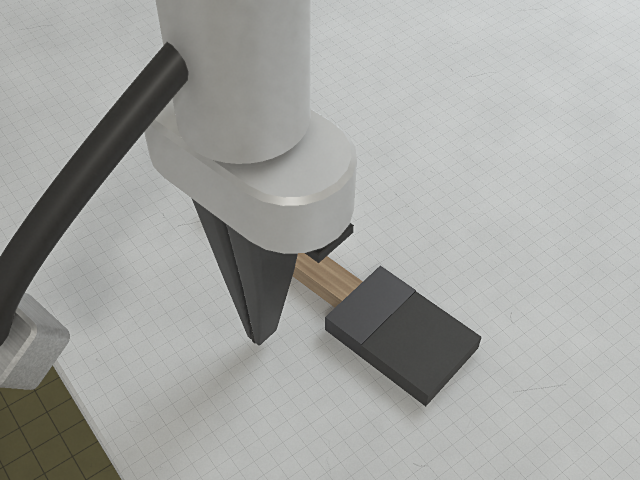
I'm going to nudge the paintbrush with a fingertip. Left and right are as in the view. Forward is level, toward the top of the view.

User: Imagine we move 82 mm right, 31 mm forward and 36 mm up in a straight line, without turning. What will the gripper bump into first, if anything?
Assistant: Nothing
